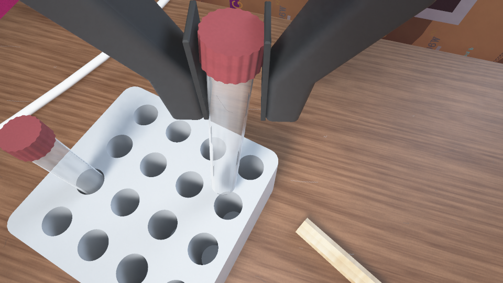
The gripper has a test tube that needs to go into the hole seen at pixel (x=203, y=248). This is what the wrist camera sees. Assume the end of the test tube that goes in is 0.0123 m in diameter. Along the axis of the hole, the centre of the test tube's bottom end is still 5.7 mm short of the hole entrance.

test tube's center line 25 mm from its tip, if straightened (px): [218, 164]
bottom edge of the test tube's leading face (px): [222, 194]

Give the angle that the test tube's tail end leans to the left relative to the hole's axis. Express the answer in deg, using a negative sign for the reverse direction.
-6

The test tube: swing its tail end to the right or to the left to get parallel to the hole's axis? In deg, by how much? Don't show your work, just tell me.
6 degrees left
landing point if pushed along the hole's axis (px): [224, 187]
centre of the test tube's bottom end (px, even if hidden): [223, 183]
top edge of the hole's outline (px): [204, 232]
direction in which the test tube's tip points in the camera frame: [-0.11, 0.48, 0.87]

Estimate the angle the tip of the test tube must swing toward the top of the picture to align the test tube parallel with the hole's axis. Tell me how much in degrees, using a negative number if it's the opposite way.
2

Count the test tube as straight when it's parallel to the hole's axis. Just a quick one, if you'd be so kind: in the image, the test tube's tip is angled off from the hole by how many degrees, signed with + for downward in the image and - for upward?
+2°

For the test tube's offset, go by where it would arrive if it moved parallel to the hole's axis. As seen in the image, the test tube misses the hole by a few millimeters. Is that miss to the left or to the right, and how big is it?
To the right, 8.8 mm
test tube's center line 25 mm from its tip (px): [224, 162]

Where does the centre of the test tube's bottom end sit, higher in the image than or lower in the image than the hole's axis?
higher

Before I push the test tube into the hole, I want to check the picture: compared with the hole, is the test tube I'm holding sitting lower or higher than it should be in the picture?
higher
